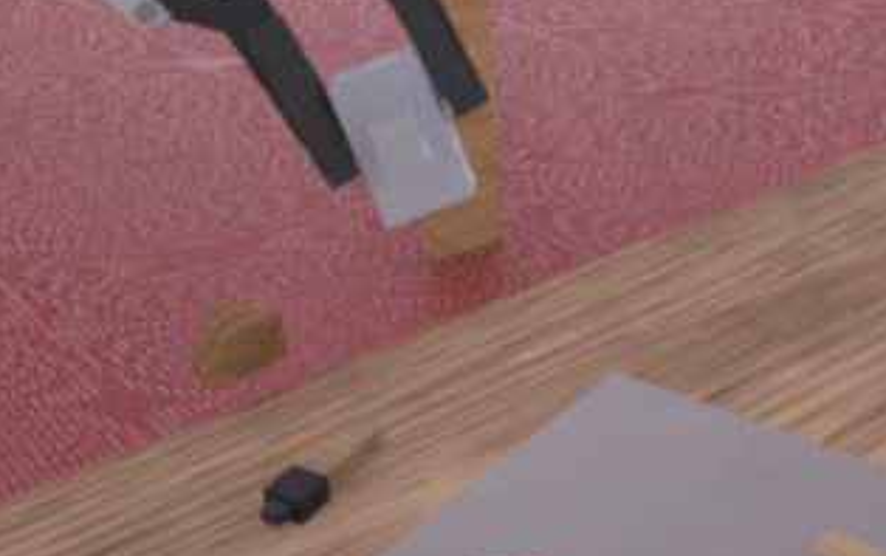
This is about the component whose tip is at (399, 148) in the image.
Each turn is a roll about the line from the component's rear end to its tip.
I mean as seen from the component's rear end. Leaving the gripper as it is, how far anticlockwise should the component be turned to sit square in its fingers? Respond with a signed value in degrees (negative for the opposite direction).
-8

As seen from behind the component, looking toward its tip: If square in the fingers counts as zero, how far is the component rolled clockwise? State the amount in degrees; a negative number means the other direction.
-8

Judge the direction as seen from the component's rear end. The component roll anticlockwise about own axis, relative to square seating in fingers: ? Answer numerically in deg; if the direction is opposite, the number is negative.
8

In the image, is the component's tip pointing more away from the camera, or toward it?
toward
